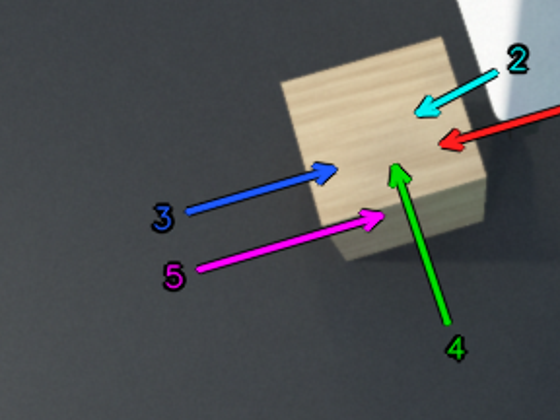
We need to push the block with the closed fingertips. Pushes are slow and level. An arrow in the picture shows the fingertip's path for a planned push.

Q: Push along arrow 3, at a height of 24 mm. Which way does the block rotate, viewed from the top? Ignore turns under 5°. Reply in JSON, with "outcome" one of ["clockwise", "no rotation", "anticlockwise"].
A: {"outcome": "no rotation"}
